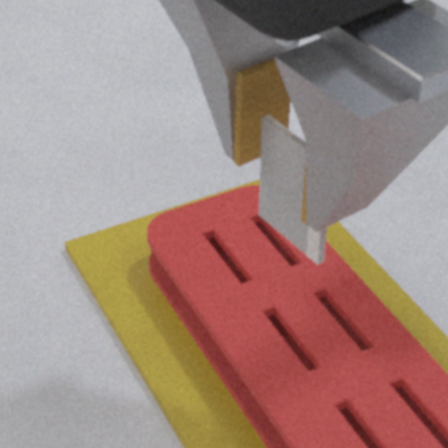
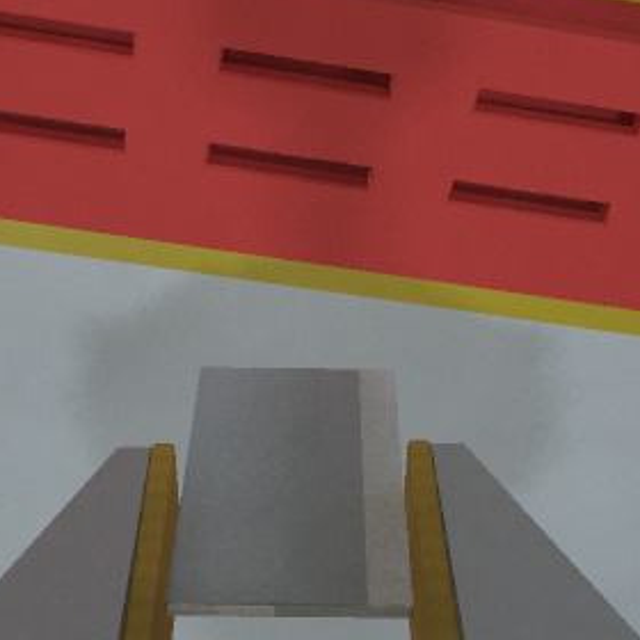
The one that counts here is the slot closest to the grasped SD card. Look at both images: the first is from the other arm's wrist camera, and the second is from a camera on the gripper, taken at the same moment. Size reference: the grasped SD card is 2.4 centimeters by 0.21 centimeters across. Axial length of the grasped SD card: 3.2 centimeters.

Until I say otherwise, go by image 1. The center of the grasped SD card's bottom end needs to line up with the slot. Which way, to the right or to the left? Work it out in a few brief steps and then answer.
Leading end at [290, 238], slot at [291, 337]
Gap along the axis ≈ 40.4 mm
Pushed straight in, it lands at [287, 348]
Its miss has a component of 3.3 px to the left
Scale that way ≈ 3.62 px/mm
Offset = 3.3 / 3.62 = 0.9 mm
Answer: right
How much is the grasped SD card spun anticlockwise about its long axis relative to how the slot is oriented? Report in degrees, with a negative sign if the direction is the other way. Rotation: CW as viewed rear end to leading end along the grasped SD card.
9
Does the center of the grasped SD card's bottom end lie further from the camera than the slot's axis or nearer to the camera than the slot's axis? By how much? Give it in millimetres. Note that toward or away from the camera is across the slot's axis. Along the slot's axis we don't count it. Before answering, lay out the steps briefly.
Image 1: leading end at [290, 238], slot at [291, 337]
Image 2: leading end at [297, 373], slot at [289, 167]
Let g be the gap along the axis, d the offset away from image 1's camera, and s the offset to the right in image 1
s ≈ -0.9 mm
In image 1 it looks 25.2 mm out along the axis: 0.7 g + 0.71 d = 25.2
In image 2 it looks 25.4 mm out along the axis: 0.56 g - 0.49 d - 0.67 s = 25.4
Solving: g = 40.4 mm, d = -4.4 mm
Answer: nearer, 4.4 mm
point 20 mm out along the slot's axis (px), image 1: [292, 284]
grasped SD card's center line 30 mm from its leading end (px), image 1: [295, 144]
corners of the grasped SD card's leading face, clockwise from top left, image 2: [200, 365], [394, 368], [393, 380], [201, 378]
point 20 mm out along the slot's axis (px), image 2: [283, 247]
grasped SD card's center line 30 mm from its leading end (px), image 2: [289, 592]
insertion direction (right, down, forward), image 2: [0.01, -0.50, 0.87]
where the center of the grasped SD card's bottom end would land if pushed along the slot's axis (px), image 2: [307, 186]
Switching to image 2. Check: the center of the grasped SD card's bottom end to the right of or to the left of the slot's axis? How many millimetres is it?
right, 3.0 mm
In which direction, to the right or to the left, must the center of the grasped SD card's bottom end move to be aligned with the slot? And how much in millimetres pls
left, 3.0 mm
